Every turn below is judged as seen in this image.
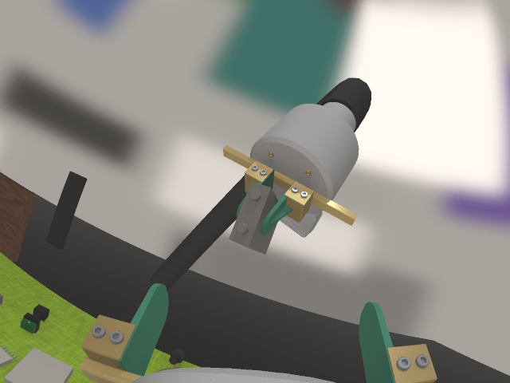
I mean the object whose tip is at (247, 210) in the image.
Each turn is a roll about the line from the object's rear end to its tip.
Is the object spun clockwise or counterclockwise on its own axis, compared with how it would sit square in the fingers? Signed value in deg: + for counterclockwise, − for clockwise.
12

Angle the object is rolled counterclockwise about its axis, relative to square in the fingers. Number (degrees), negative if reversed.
12
